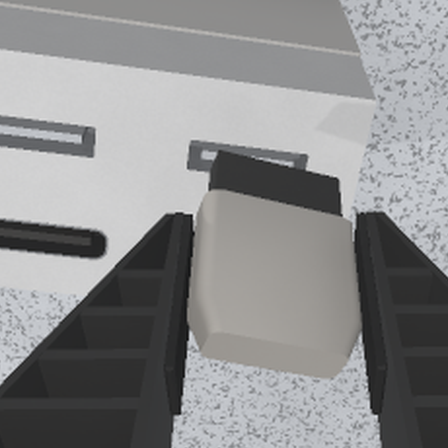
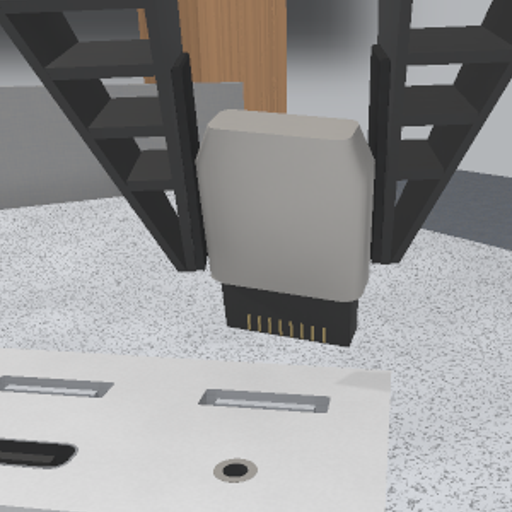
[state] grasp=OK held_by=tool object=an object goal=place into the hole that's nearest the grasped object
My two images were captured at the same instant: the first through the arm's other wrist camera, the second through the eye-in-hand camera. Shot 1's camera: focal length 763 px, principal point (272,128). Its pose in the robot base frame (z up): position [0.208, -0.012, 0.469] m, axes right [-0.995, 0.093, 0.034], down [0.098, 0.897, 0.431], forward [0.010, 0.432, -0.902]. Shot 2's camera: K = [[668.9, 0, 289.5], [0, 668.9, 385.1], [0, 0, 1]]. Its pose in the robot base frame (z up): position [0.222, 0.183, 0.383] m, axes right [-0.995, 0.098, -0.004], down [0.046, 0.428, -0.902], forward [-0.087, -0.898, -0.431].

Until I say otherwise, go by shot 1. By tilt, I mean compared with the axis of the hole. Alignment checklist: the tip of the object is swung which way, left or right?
right
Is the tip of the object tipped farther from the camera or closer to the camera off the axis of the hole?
Closer
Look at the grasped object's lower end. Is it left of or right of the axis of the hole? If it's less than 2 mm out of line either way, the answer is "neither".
Right
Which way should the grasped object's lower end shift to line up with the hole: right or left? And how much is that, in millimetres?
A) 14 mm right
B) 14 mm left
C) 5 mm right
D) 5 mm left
D
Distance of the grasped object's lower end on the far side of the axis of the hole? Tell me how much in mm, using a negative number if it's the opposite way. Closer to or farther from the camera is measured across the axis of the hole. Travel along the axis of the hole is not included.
-4
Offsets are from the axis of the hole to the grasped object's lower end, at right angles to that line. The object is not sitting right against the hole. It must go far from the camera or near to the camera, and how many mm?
Far from the camera, by 4 mm.
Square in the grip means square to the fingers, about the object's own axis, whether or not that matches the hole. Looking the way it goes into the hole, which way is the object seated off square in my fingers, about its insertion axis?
Clockwise
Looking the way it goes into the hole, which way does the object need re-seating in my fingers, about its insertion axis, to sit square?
Counterclockwise
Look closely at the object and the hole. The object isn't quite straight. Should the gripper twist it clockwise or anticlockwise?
anticlockwise
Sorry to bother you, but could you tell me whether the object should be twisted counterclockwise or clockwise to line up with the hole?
Counterclockwise
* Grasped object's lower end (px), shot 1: (274,174)
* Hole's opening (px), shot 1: (247,162)
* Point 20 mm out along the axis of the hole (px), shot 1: (248,211)
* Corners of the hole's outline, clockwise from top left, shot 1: (190,139), (308,154), (303,184), (186,169)
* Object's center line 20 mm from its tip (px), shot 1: (274,256)
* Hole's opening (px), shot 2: (264,400)
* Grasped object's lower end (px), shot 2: (291,327)
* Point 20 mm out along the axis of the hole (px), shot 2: (262,303)
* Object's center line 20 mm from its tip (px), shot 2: (287,237)
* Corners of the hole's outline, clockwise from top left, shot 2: (206,388), (330,396), (327,413), (197,404)
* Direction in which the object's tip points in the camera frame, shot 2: [0.04, 0.73, 0.68]
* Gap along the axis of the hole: 14 mm
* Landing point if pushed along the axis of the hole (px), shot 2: (291,390)
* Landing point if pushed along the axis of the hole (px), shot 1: (272,143)
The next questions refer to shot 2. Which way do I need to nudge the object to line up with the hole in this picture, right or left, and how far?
Left, 5 mm
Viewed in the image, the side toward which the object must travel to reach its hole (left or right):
Left
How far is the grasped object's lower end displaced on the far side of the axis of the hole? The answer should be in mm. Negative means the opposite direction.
4
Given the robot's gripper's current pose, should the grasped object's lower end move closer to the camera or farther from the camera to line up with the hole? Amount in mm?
4 mm closer
